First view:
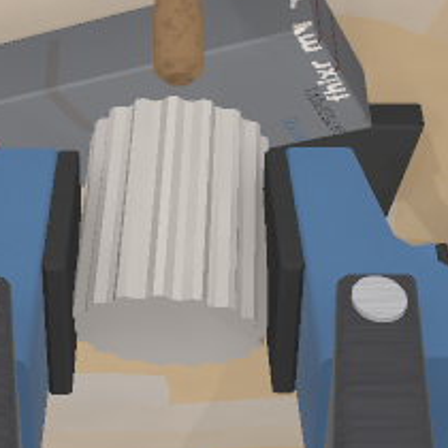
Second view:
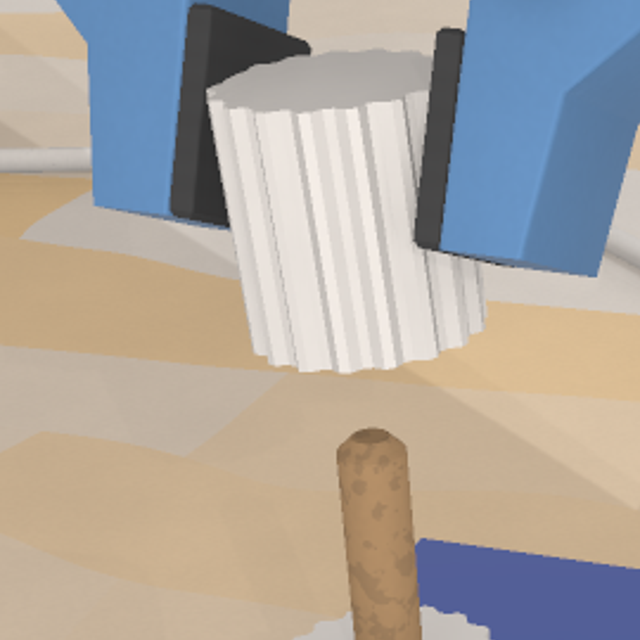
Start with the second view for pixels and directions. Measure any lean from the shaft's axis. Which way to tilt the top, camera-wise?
Toward the camera.
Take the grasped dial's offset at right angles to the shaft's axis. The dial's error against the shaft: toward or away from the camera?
Away
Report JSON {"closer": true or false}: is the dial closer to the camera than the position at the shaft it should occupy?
{"closer": false}
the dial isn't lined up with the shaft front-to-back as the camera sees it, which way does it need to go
forward, toward the camera
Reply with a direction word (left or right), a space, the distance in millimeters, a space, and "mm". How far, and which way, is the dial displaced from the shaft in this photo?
right 1 mm
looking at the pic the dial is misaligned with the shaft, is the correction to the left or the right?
to the left
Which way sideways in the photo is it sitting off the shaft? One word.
right
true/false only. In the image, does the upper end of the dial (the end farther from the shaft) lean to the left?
true
